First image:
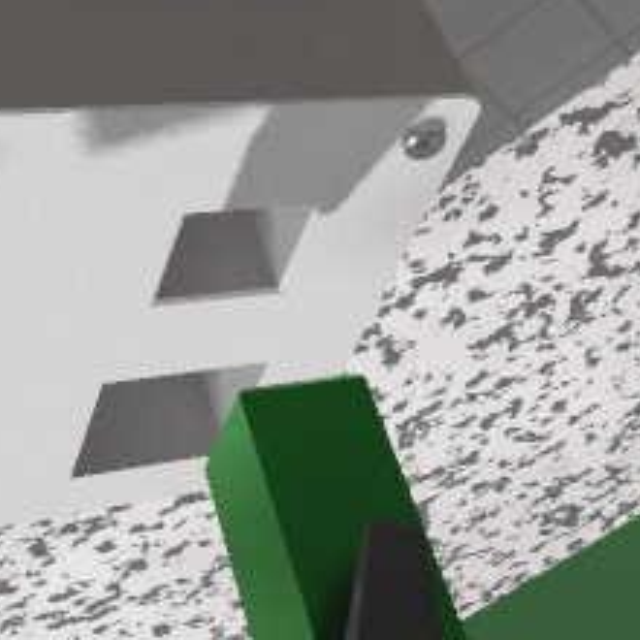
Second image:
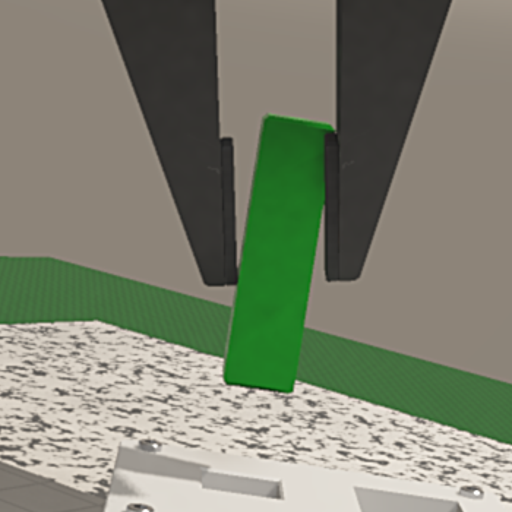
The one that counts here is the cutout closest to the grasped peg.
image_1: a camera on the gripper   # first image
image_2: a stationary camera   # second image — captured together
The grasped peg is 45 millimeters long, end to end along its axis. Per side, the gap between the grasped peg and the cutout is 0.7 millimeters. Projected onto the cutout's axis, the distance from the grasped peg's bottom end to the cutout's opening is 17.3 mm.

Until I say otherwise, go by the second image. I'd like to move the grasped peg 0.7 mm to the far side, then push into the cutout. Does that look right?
Yes. It's already straight, so go ahead.
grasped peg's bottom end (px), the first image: (281, 414)
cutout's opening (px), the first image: (235, 255)
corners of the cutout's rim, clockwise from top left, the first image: (186, 216), (317, 206), (279, 290), (155, 303)
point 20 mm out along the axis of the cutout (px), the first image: (297, 440)
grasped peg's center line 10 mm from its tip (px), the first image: (316, 521)
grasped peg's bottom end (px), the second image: (256, 384)
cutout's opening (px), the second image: (241, 483)
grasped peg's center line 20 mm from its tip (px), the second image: (275, 267)
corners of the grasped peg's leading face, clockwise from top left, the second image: (226, 373), (285, 382), (288, 394), (226, 385)
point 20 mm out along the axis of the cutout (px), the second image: (259, 367)
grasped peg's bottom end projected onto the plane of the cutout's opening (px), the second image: (241, 484)
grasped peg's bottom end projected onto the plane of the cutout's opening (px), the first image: (229, 256)
